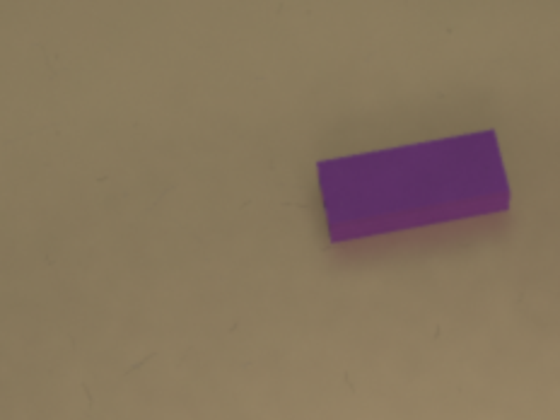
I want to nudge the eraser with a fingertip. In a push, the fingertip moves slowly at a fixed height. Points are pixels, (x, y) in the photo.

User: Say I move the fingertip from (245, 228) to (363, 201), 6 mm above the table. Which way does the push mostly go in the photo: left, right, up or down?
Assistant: right

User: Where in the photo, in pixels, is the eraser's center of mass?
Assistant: (413, 185)

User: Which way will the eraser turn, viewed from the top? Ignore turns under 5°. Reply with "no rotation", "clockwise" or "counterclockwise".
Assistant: no rotation
